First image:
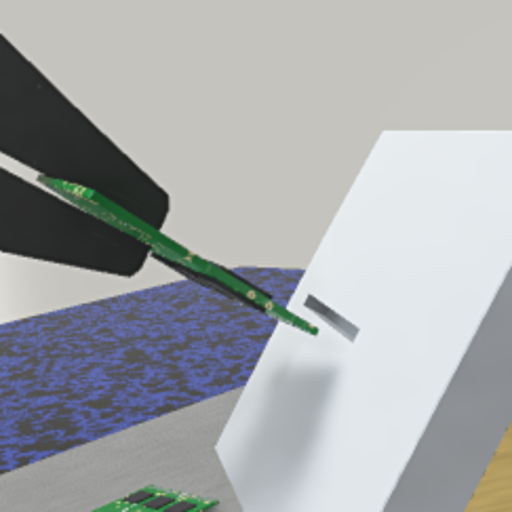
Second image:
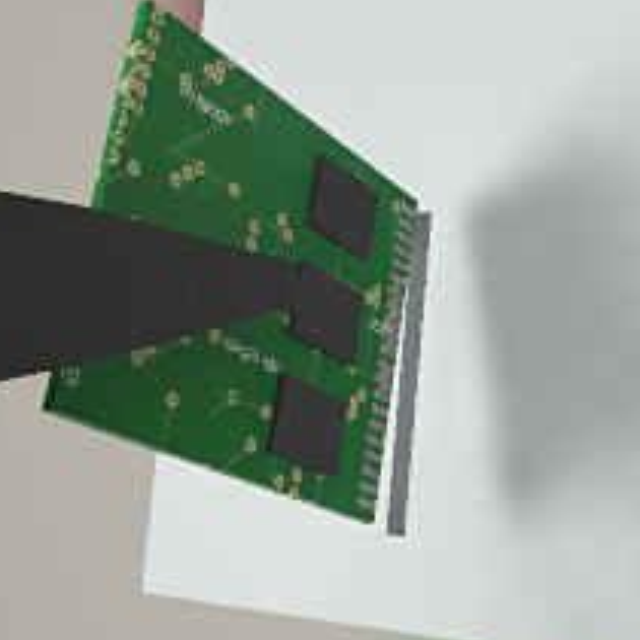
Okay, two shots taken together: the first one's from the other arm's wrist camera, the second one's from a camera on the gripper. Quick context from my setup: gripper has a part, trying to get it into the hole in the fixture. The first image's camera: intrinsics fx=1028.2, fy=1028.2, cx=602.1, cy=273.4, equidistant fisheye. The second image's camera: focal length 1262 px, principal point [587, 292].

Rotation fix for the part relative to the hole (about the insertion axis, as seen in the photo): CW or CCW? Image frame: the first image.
CW
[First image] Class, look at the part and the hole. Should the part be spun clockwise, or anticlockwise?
clockwise
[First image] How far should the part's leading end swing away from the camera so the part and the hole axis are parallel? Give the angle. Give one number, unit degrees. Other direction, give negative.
-14
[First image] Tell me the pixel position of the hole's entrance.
[328, 315]
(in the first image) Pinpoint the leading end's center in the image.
[268, 311]
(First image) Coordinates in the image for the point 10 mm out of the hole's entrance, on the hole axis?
[287, 294]
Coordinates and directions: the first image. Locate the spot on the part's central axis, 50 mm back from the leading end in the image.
[65, 187]
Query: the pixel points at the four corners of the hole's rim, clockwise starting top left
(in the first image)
[309, 293], [360, 328], [352, 343], [302, 304]
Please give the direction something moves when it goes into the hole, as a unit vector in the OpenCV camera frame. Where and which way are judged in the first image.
[0.75, 0.46, 0.48]
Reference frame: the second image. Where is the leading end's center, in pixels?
[392, 355]
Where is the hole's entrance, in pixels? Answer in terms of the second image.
[409, 371]
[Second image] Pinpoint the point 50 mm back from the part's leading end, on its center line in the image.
[105, 195]
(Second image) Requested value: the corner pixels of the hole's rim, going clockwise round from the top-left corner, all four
[413, 211], [432, 211], [404, 536], [385, 534]
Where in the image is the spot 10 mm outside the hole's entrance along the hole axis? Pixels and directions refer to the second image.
[369, 366]
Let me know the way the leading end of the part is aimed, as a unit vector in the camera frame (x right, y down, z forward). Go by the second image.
[0.44, 0.36, 0.83]
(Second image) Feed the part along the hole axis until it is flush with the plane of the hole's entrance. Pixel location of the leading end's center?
[440, 362]
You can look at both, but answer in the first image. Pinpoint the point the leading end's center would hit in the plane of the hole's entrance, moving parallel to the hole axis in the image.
[319, 338]
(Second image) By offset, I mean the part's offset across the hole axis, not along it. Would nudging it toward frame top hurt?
Yes
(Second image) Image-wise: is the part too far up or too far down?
Too far up
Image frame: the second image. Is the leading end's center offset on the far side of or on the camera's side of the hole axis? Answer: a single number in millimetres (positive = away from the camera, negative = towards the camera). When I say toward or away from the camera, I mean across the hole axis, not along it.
-4.9
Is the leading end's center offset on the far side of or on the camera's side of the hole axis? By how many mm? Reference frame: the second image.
camera's side, 4.9 mm
